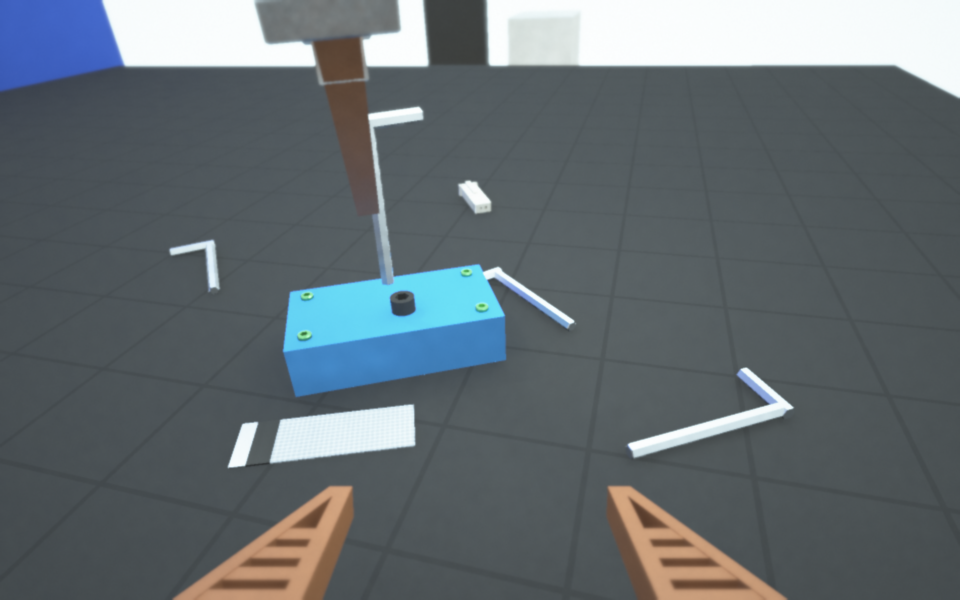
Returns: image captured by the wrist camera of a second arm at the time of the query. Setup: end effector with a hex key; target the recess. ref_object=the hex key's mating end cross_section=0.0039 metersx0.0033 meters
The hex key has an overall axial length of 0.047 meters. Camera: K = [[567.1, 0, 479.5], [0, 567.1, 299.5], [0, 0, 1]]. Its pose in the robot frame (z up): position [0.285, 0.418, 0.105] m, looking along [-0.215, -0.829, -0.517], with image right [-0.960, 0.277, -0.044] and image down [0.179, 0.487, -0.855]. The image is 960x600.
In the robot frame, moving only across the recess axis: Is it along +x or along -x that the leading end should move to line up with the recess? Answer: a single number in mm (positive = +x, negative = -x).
-3.4
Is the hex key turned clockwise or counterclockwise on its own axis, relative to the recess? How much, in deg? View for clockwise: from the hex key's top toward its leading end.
Hard to tell from this view: somewhere between 9° counterclockwise and 44° counterclockwise. I'd look again from closer, or from another side.
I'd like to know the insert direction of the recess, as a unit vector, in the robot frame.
[0.00, 0.00, -1.00]
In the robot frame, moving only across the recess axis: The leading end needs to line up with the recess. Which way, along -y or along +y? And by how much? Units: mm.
0.1 mm +y
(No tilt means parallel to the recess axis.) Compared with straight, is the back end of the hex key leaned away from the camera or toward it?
Away from the camera
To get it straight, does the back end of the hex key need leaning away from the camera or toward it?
Toward the camera
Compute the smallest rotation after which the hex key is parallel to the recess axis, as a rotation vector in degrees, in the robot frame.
[-5, 1, 0]
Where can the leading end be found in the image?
x=388, y=283
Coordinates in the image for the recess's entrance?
x=402, y=296
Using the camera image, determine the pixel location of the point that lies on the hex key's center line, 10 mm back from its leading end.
x=383, y=250
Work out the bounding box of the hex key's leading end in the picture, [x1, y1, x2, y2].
[382, 280, 394, 285]
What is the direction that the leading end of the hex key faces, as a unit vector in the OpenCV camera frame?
[0.05, 0.90, 0.43]
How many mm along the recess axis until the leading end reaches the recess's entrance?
5.2 mm
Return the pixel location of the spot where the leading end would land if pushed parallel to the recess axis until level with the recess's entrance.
x=390, y=298
